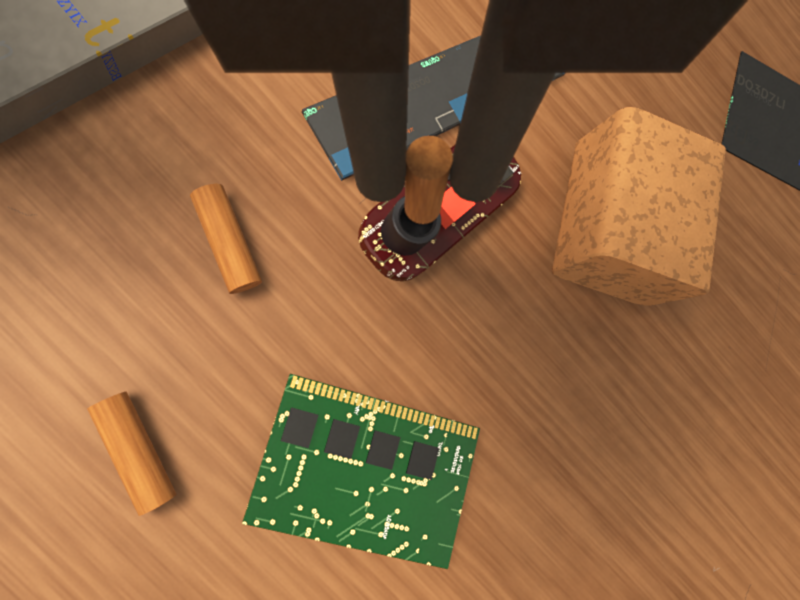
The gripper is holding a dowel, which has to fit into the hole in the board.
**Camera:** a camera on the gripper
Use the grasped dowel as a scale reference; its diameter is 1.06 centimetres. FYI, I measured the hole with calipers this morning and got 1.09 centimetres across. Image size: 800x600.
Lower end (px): (422, 206)
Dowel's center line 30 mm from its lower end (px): (428, 163)
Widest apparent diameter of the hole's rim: 35 px
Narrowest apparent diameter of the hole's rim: 32 px
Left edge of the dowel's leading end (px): (404, 206)
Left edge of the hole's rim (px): (400, 216)
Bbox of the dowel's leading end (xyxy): [404, 188, 441, 223]
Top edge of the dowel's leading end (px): (422, 188)
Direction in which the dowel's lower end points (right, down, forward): [0.00, 0.15, 0.99]
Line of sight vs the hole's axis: 25 degrees
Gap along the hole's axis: 9.8 mm
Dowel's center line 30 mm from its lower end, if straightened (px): (461, 164)
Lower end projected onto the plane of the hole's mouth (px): (413, 216)
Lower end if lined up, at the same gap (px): (427, 207)

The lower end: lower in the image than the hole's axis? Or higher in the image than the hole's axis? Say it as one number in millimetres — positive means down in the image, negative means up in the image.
-0.3

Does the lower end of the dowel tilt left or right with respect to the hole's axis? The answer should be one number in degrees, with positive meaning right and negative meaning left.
15

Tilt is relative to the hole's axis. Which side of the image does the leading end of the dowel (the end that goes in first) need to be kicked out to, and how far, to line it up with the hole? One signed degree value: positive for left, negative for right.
15°
